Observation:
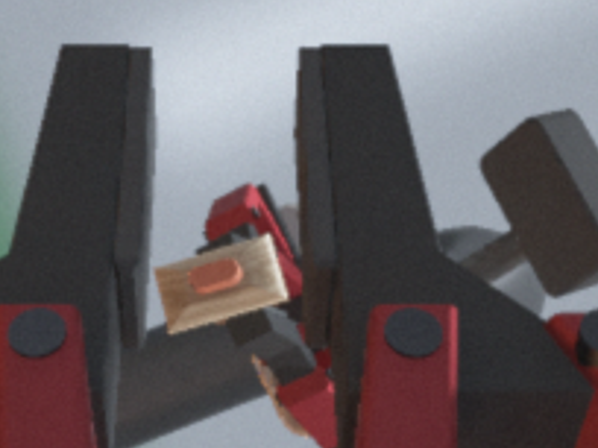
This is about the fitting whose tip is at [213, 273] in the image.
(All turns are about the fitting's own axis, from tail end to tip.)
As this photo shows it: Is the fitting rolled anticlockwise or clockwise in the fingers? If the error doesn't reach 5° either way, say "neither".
Clockwise

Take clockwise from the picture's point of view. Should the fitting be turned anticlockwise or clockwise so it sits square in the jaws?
Anticlockwise

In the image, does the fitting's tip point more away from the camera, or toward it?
Toward
